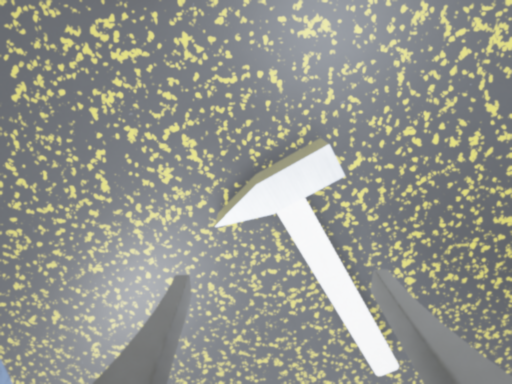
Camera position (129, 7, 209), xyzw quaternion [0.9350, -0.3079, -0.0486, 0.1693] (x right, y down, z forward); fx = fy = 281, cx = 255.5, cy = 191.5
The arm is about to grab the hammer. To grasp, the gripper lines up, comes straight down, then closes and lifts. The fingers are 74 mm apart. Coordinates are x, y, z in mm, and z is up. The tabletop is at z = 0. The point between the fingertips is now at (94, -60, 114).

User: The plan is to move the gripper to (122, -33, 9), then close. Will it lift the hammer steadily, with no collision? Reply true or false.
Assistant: false
